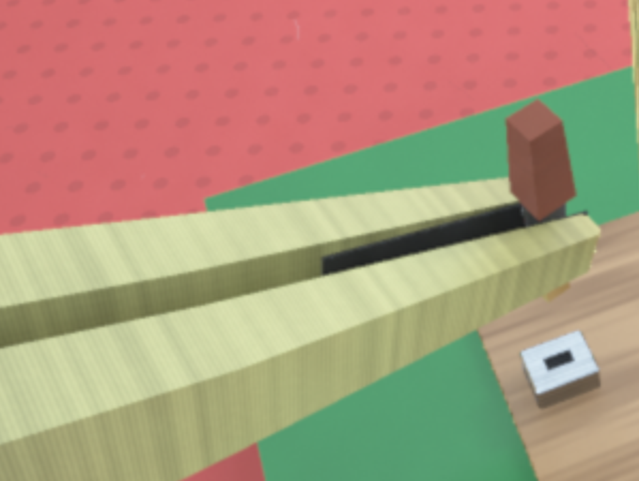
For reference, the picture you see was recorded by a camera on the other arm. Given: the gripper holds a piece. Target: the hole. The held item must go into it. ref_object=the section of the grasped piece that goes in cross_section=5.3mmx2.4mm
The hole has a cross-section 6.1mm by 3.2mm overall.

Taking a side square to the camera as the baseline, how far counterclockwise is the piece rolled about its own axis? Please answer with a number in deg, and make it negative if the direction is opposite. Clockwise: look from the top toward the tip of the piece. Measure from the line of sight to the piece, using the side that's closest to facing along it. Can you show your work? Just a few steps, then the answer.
Across its tip, its midline runs from [544, 299] to [566, 283]
Square to the camera, that would run from [541, 293] to [569, 289]
So it's rolled about 33° counterclockwise
Final answer: 33
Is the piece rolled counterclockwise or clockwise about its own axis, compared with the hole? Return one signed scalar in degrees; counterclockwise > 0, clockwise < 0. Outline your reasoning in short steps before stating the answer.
Across its tip, its midline runs from [544, 299] to [566, 283]
Matched to the hole, that would run from [542, 296] to [568, 286]
So it's rolled about 17° counterclockwise
Final answer: 17
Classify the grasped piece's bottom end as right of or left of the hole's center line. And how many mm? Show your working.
Tip at [555, 291], hole at [558, 360]
Gap along the axis ≈ 21.2 mm
Pushed straight in, it lands at [564, 351]
Its miss has a component of 6.7 px right
Scale that way ≈ 4.83 px/mm
Offset = 6.7 / 4.83 = 1.4 mm
Final answer: 1.4 mm right
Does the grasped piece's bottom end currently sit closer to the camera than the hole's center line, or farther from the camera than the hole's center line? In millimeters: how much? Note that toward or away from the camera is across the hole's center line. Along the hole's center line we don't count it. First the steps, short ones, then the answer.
Tip at [555, 291], hole at [558, 360]
Gap along the axis ≈ 21.2 mm
Pushed straight in, it lands at [564, 351]
Its miss has a component of 7.6 px farther from the camera
Scale that way ≈ 4.08 px/mm
Offset = 7.6 / 4.08 = 1.9 mm
Final answer: 1.9 mm farther
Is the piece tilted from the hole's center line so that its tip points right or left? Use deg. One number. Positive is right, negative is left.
-1
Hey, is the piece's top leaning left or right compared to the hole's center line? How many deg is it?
1 degree right
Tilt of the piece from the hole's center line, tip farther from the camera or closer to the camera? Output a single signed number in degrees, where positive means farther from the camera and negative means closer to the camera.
3
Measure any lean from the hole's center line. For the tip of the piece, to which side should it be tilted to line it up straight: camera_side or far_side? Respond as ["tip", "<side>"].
["tip", "camera_side"]
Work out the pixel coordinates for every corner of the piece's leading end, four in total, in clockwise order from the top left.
[540, 295], [562, 279], [570, 288], [548, 303]
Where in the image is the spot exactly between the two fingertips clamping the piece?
[573, 220]
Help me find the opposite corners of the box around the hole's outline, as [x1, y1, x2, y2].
[542, 349, 575, 371]
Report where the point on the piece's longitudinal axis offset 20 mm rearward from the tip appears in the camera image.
[547, 228]
